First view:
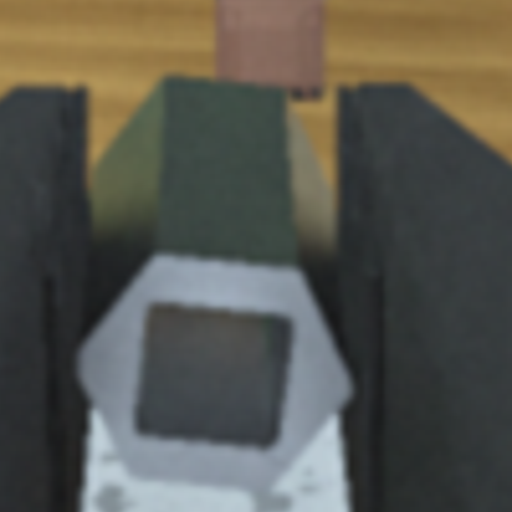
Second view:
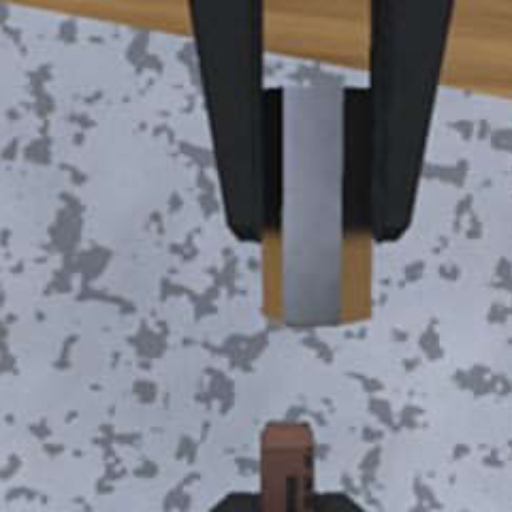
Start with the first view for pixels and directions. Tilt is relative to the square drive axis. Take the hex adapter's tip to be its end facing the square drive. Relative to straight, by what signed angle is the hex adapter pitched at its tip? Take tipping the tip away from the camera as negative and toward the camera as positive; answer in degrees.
+3°
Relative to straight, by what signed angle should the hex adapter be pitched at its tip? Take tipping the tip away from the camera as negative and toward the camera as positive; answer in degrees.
-3°
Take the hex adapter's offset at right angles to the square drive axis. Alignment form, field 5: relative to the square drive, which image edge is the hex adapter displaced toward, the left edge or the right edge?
Left edge
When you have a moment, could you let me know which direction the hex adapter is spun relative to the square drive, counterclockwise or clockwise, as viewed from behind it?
Clockwise
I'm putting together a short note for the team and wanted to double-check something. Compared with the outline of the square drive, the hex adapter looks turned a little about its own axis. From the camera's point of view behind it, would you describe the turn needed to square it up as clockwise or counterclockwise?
Counterclockwise
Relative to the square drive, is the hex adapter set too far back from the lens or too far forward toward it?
Too far back from the lens, 3 mm.
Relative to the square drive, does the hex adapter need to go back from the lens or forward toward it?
Forward toward the lens, 3 mm.
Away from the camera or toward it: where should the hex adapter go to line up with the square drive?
Toward it
